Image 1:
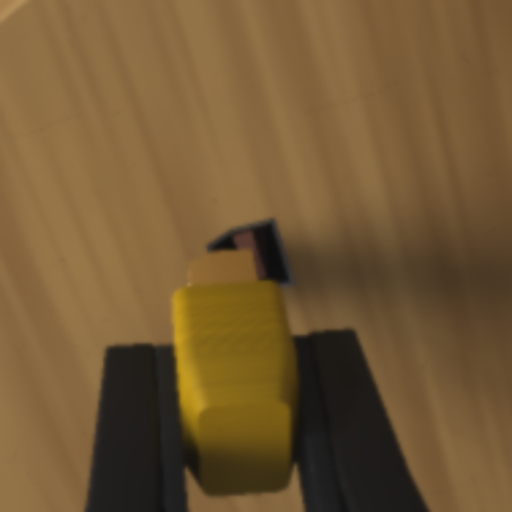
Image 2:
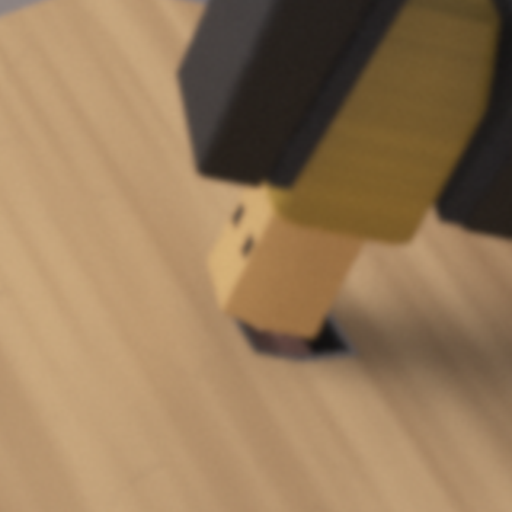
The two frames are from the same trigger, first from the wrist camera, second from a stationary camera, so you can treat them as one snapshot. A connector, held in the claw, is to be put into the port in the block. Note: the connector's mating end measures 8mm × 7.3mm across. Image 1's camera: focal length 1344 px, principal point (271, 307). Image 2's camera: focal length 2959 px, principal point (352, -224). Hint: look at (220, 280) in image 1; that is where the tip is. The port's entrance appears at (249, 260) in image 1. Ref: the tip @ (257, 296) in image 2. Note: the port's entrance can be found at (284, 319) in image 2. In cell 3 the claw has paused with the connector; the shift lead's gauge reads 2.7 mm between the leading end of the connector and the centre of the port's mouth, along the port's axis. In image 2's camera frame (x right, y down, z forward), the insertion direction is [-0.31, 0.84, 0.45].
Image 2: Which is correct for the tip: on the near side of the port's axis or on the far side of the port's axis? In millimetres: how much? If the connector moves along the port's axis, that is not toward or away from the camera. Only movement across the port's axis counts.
near side, 2 mm
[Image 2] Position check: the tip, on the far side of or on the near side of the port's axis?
near side
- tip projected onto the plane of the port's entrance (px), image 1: (221, 267)
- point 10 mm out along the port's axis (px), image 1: (248, 307)
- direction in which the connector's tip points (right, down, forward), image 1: [-0.11, -0.54, 0.83]
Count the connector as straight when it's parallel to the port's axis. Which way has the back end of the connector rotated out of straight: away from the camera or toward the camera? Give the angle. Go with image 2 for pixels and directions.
Away from the camera, 3°
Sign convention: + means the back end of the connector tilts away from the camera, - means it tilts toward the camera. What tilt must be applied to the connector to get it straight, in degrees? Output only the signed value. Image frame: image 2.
-3
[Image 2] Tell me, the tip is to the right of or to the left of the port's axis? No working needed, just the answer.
left
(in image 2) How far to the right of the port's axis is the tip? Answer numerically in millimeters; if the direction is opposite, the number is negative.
-3
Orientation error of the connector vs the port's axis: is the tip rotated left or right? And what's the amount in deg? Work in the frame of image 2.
left, 5°
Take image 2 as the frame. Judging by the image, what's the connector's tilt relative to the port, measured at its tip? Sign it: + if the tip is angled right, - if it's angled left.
-5°
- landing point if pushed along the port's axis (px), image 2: (246, 323)
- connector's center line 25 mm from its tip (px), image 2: (394, 36)
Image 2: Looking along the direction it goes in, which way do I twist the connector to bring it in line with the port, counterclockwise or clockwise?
Twist it 15° counterclockwise.
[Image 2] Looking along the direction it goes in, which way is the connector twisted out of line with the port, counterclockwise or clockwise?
It's twisted 15° clockwise out of line.
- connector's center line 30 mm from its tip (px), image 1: (243, 443)
